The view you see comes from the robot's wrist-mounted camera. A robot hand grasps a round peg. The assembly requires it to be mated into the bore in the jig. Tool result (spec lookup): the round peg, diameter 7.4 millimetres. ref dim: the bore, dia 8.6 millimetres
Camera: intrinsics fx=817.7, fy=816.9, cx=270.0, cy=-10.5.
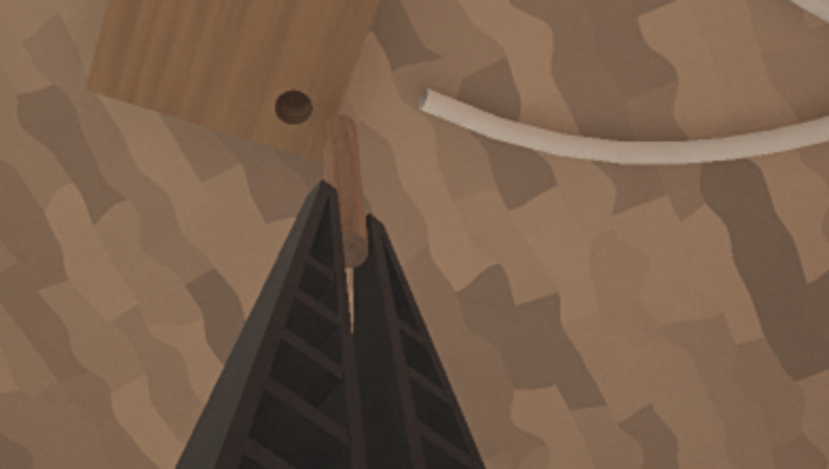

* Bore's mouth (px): (293, 107)
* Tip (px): (340, 129)
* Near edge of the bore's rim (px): (293, 90)
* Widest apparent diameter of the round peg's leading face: 33 px
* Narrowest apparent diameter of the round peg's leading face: 30 px
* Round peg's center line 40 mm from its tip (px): (345, 229)
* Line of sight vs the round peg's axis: 26 deg
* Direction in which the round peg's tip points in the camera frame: [0.06, -0.28, 0.96]
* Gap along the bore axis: 2.1 mm
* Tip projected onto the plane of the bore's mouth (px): (340, 125)
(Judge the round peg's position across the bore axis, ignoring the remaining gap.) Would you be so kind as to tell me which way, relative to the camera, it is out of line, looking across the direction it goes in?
Away from the camera
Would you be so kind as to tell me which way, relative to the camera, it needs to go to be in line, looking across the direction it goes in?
Toward the camera
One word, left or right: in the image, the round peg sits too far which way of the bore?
right
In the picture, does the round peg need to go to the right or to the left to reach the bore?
It needs to go to the left.
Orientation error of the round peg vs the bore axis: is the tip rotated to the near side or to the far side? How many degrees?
0 deg
